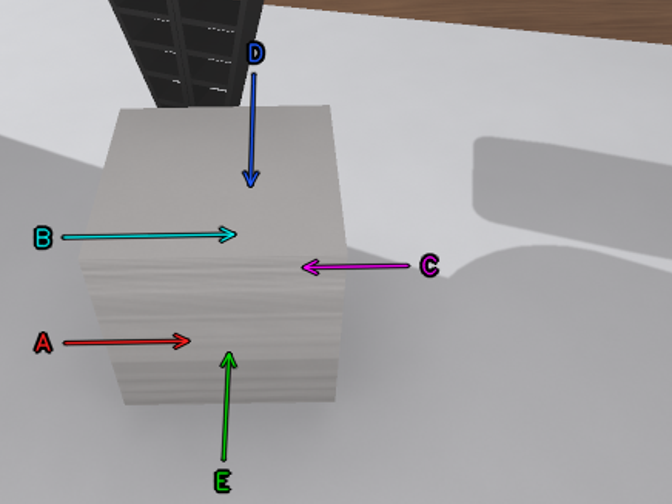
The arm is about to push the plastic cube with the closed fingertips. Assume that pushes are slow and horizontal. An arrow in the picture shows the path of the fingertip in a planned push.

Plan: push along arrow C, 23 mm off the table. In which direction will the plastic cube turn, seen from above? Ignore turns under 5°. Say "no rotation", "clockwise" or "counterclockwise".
no rotation
